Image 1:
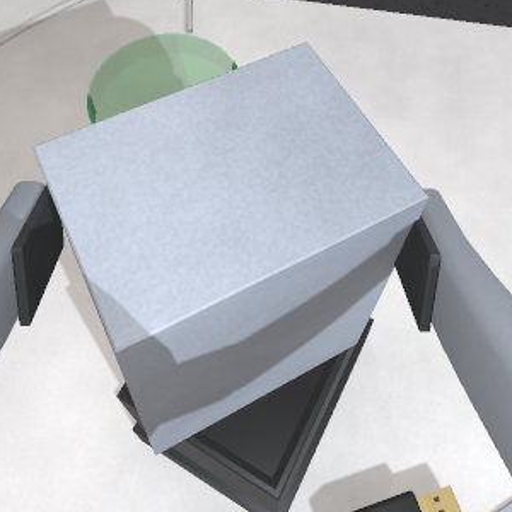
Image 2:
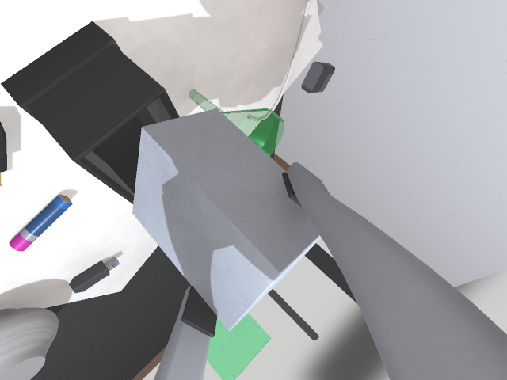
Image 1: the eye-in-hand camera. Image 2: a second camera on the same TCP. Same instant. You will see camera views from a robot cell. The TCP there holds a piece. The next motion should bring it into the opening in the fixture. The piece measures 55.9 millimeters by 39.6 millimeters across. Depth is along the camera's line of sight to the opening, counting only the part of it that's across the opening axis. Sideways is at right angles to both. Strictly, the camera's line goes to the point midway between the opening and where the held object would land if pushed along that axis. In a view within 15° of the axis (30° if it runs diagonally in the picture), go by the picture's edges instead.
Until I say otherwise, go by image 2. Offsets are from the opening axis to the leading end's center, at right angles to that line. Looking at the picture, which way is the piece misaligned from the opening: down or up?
Up
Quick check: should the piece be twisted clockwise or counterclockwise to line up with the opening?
counterclockwise
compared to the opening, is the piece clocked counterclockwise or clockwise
clockwise
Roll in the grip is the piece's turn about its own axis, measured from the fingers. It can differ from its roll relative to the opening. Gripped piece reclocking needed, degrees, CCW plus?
-28°
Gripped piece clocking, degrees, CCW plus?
+28°
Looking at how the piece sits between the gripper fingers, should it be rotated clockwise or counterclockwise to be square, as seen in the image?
Clockwise
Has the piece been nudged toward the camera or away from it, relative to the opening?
Toward it
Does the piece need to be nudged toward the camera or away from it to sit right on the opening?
Away from it
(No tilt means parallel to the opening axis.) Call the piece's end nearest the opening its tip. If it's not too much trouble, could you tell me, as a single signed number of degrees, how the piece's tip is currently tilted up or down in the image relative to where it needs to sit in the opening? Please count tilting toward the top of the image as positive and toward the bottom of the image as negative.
+2°
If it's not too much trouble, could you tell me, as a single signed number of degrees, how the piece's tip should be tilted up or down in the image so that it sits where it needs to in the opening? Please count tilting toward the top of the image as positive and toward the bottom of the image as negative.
-2°
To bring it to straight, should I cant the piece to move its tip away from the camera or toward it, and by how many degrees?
Tip away from the camera, 3°
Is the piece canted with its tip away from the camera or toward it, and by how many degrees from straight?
Tip toward the camera, 3°
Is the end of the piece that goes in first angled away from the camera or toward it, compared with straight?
toward
